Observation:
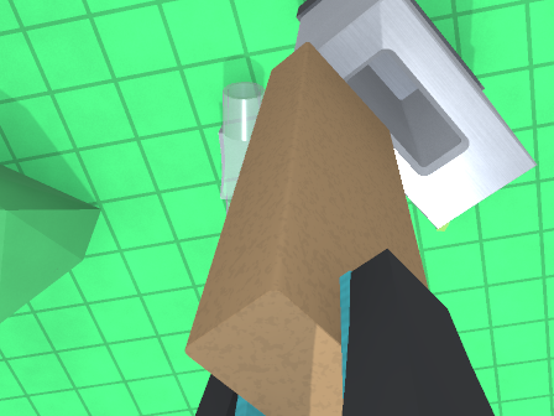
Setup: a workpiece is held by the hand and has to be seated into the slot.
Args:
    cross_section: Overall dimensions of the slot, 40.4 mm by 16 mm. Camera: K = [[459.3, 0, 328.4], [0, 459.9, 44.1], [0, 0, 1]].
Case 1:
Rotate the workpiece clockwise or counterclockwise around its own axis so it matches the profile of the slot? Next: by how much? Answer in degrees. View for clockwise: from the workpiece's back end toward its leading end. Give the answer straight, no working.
0°
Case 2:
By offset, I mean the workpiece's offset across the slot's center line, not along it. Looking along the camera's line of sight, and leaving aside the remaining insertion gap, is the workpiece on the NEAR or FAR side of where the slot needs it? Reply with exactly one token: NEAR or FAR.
NEAR
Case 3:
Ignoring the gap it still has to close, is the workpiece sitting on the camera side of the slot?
Yes
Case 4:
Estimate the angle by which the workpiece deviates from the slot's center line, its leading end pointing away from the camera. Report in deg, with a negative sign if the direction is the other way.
0
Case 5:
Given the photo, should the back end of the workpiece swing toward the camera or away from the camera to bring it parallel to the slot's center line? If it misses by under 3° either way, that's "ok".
ok
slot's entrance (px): [406, 115]
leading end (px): [331, 102]
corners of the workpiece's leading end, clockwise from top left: [269, 71], [308, 40], [391, 132], [353, 159]
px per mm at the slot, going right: 3.3
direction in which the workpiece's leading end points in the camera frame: [0.00, -0.33, 0.94]
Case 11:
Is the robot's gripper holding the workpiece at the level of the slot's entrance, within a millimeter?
yes
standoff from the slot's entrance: 0 mm
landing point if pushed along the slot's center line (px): [331, 102]
